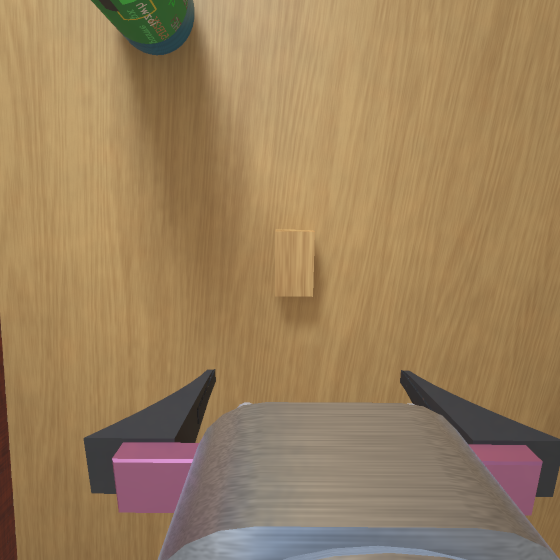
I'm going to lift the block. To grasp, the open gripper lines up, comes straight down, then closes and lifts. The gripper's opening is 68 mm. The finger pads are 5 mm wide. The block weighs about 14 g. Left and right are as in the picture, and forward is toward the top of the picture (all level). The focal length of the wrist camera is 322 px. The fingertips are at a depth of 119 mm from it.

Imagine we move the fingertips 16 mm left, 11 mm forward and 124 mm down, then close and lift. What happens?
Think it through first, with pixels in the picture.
Open fingertips: (226, 277) and (318, 277)
Their height above the table: 7 mm
Way in: clear.
The fingers overlap it by 12 mm from their tips.
Width at the pads: 28 mm
Once gripped, the pads press on it about 10° from head-on.
Weight: about 14 g
Center of mass: (293, 262), 12 mm horizontally from the middle of where it's gripped
The pads can hold that.
Answer: It's held firmly, and lifts cleanly.

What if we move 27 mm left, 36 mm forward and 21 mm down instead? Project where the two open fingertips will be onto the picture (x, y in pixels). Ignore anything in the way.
(157, 269) and (323, 270)

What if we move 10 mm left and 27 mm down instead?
(205, 344) and (355, 345)

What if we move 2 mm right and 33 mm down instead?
(233, 340) and (378, 340)
